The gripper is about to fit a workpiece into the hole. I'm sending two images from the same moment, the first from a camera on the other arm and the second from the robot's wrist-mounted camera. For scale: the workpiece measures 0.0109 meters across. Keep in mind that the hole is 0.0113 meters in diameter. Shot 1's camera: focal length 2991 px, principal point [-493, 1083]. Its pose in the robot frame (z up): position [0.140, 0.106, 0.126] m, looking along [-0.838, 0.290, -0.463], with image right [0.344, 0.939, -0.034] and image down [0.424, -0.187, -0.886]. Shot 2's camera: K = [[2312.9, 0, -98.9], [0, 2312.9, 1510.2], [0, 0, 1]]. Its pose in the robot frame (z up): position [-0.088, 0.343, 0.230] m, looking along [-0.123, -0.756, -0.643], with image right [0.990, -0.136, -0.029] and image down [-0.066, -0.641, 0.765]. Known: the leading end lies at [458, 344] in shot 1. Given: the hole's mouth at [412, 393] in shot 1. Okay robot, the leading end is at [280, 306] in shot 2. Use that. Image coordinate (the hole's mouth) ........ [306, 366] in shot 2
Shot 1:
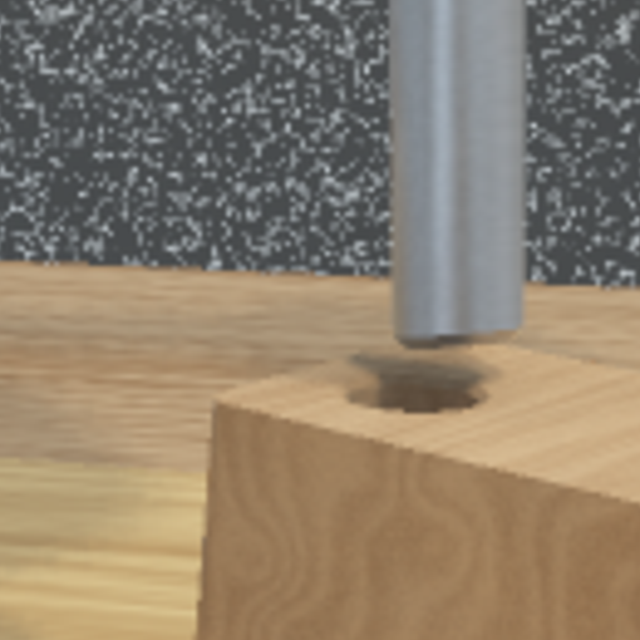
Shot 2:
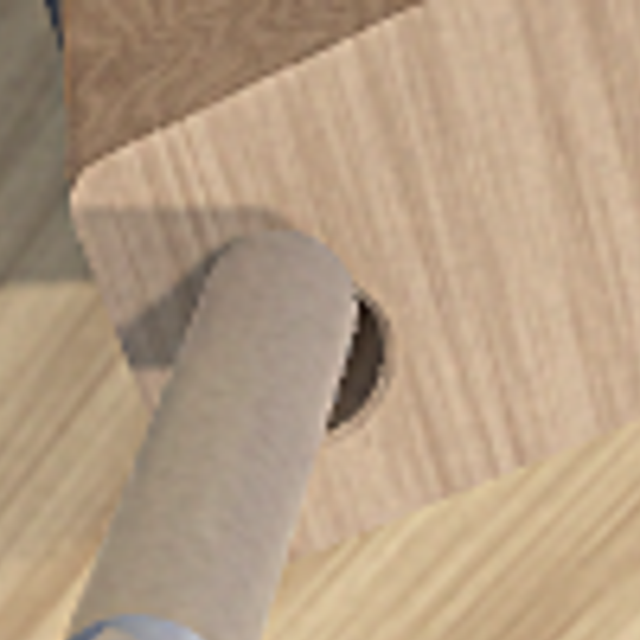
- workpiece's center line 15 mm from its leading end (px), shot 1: [457, 164]
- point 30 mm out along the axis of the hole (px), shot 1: [451, 27]
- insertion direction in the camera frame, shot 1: [0.03, 0.89, 0.46]
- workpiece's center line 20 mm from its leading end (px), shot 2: [234, 437]
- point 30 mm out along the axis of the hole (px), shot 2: [345, 574]
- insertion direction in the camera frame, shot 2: [0.03, -0.77, 0.64]
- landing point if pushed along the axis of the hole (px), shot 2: [277, 287]
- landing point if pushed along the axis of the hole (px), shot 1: [454, 379]
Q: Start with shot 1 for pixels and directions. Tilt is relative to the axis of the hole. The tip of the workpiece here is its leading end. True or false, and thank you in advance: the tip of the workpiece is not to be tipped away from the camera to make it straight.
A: False
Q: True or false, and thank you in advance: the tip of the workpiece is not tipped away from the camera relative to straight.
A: True
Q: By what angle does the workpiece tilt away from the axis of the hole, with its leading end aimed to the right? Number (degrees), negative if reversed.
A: 6.6
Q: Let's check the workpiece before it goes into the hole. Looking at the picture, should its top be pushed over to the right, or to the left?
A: Right
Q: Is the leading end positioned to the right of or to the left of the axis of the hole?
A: right
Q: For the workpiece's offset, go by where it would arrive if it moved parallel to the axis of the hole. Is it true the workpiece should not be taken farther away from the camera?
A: Yes
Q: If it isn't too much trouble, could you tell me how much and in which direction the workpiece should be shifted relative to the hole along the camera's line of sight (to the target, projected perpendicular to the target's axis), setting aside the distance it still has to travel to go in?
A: 5.1 mm toward the camera
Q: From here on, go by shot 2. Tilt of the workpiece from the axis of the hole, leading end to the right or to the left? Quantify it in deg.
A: 12.4° right
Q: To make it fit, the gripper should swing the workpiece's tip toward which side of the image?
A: Left
